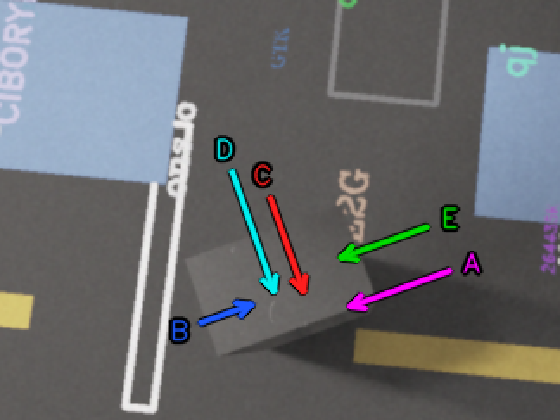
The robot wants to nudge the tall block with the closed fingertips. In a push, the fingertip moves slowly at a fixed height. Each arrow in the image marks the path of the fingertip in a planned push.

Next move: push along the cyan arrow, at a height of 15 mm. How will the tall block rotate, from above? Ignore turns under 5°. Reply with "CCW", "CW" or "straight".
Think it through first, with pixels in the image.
The push goes from [232, 171] to [273, 290].
In the image, it goes mostly down.
The center of mass is at [297, 292]. Projected to the push's height, it's at [305, 298].
The push's line passes left of the center of mass.
Pushing down, left of the center of mass, turns it counterclockwise.
Answer: CCW
